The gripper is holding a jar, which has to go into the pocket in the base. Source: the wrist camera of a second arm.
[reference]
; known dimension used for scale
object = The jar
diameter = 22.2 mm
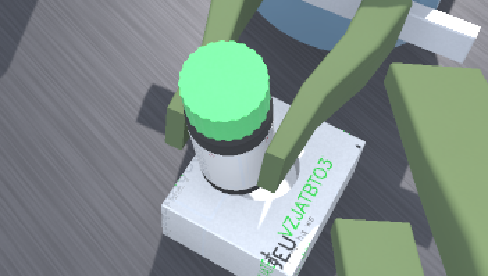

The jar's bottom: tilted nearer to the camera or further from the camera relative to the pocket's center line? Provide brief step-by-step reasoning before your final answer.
Bottom at [237, 161]
50 mm back along its center line: [225, 90]
If it were straight, that would be at [250, 62]
The difference has a component of 28.7 px nearer to the camera
At about 3.42 px/mm, that's 28.7 / 3.42 = 8.4 mm
Its tail end leans asin(8.4 / 50) = 10° that way, so its bottom points further from the camera
Answer: Further

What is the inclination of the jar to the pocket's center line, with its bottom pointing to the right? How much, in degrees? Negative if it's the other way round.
6

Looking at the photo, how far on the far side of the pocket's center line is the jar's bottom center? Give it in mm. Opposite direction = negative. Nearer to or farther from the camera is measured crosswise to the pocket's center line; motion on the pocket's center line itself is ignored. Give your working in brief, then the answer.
Bottom at [237, 161], pocket at [258, 163]
Gap along the axis ≈ 2.1 mm
Pushed straight in, it lands at [237, 164]
Its miss has a component of 4.0 px nearer to the camera
Scale that way ≈ 2.95 px/mm
Offset = 4.0 / 2.95 = 1.4 mm
Answer: -1.4

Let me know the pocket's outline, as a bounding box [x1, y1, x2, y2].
[218, 129, 299, 200]

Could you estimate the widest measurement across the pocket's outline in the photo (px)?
82 px

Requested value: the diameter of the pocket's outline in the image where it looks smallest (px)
71 px

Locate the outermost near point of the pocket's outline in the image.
[253, 200]

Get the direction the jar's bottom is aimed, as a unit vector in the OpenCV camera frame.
[0.14, 0.41, 0.90]

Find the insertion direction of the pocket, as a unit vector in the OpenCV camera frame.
[0.01, 0.54, 0.84]
